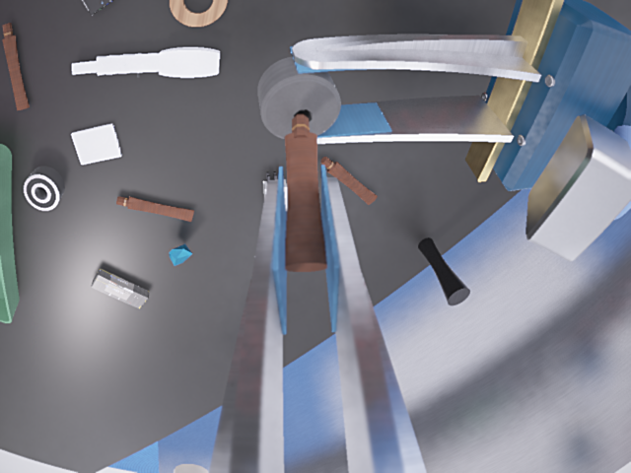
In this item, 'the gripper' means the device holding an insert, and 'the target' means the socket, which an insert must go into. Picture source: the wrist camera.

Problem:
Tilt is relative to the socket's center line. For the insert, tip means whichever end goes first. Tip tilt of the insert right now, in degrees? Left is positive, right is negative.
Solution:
-8°
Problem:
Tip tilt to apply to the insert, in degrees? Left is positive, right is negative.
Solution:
+8°
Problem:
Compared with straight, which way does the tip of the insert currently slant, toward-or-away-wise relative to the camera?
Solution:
Away from the camera
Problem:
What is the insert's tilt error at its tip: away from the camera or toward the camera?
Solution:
The tip is off by 4° away from the camera.
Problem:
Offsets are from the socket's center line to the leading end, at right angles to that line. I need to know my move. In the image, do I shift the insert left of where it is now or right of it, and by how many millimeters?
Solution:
Right of it, 1 mm
